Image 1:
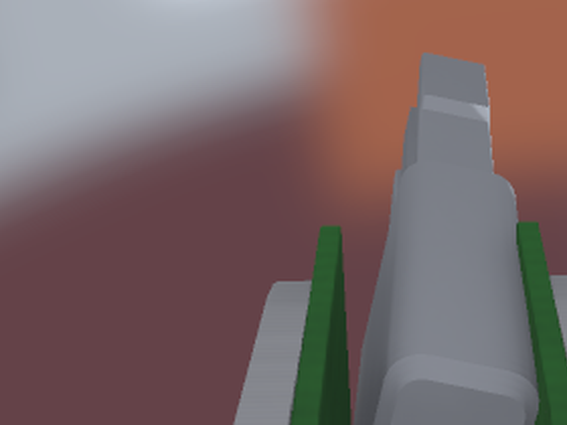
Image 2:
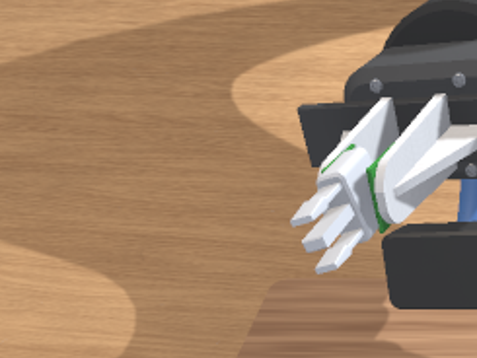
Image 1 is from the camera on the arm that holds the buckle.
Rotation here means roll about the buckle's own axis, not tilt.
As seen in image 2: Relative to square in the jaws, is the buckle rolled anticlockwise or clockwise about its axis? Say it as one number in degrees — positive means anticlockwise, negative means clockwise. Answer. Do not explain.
13
